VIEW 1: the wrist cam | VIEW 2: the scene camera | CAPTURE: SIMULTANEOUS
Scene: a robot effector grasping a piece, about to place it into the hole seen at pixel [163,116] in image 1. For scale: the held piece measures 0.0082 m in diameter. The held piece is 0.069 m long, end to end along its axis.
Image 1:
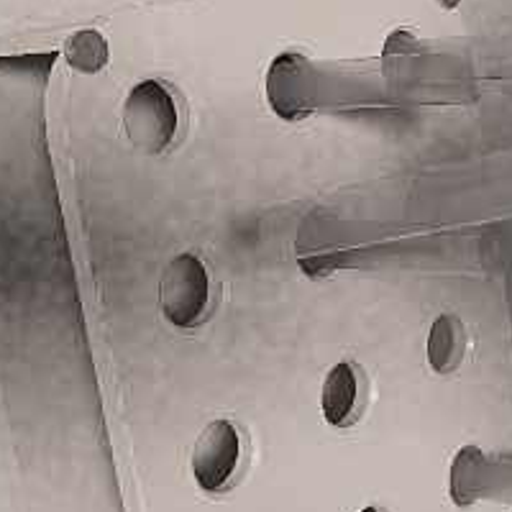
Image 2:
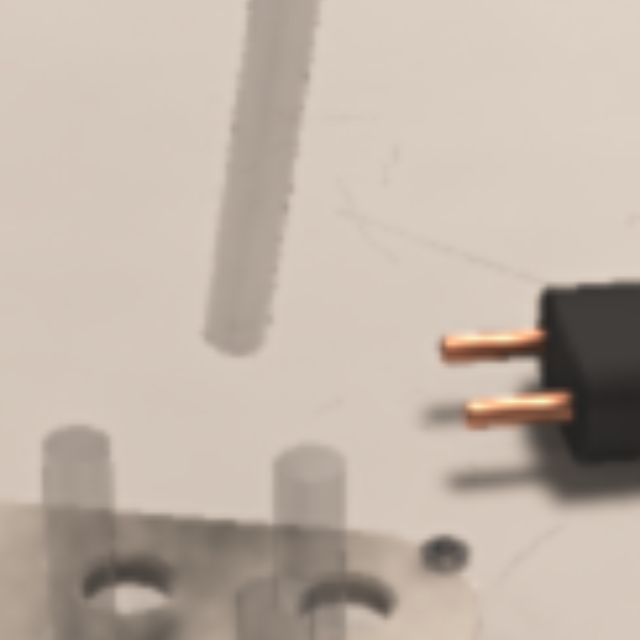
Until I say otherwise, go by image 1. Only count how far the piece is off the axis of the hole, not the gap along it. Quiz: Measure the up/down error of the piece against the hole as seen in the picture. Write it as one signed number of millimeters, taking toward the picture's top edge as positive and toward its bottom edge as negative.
-16.7 mm
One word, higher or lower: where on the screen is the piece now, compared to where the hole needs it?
lower
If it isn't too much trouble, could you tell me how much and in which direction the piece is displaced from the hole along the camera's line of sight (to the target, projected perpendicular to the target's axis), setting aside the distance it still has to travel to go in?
6.0 mm toward the camera
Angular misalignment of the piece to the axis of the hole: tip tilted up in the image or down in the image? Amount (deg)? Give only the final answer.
10 degrees down
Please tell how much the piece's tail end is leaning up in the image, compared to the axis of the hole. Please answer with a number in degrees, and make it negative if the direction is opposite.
10
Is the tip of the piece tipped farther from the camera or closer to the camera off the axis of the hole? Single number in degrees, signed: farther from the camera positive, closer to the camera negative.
-5
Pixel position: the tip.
(277, 232)
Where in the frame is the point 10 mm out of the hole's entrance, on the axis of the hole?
(206, 114)
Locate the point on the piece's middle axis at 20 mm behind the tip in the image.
(393, 208)
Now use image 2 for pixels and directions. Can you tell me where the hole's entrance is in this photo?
(342, 601)
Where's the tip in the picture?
(233, 337)
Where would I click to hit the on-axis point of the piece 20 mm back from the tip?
(253, 209)
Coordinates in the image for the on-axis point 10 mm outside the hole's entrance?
(343, 534)
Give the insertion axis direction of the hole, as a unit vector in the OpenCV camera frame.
[0.05, 0.87, 0.50]
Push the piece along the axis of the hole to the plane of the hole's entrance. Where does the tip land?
(236, 550)
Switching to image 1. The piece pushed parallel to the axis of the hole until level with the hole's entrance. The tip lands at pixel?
(129, 228)
